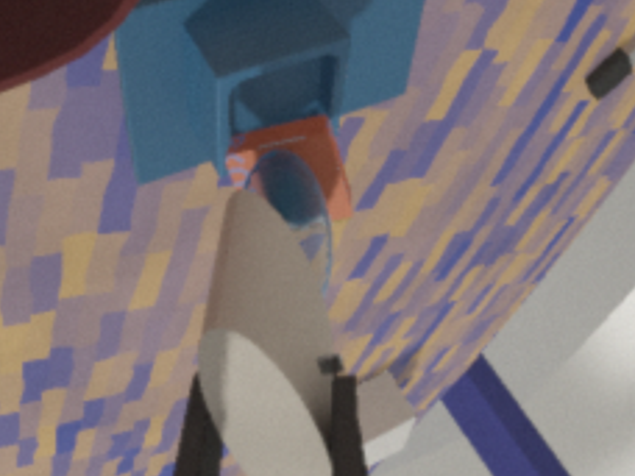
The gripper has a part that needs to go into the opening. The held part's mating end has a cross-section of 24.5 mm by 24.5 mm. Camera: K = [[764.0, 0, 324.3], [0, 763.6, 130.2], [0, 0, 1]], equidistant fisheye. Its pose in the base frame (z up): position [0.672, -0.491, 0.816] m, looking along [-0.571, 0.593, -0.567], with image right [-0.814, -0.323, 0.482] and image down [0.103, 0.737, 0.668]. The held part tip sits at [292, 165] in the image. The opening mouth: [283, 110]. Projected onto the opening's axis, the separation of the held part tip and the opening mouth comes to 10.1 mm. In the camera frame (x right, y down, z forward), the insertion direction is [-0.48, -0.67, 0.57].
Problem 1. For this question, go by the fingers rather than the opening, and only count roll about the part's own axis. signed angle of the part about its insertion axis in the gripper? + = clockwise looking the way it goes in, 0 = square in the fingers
-15°
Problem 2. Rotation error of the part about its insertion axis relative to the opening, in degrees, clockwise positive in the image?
-15
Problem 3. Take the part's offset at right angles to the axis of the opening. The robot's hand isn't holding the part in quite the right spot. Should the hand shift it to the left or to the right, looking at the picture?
It should shift it to the right.
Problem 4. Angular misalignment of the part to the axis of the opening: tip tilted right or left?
right
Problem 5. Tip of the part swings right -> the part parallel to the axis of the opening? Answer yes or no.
no
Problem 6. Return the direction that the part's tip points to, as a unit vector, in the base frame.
[-0.55, 0.15, -0.82]
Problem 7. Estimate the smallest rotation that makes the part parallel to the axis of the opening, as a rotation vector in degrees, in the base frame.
[-9, -34, 0]
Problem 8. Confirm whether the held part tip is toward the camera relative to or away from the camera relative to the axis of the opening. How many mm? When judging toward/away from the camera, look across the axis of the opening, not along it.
6.7 mm away
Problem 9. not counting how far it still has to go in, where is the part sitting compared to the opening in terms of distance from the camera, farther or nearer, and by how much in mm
farther, 6.7 mm
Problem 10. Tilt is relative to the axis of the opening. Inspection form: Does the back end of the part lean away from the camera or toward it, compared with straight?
The back end leans 30° toward the camera.
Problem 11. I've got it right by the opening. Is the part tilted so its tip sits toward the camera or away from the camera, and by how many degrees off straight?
Tip away from the camera, 30°
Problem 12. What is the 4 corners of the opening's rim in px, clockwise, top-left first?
[231, 85], [339, 52], [329, 132], [231, 166]
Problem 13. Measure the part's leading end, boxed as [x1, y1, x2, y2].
[231, 114, 350, 213]
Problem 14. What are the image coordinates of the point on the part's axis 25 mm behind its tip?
[287, 227]
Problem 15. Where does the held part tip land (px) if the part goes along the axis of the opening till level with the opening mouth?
[273, 137]
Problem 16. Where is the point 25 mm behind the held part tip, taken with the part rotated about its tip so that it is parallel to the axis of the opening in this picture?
[343, 242]
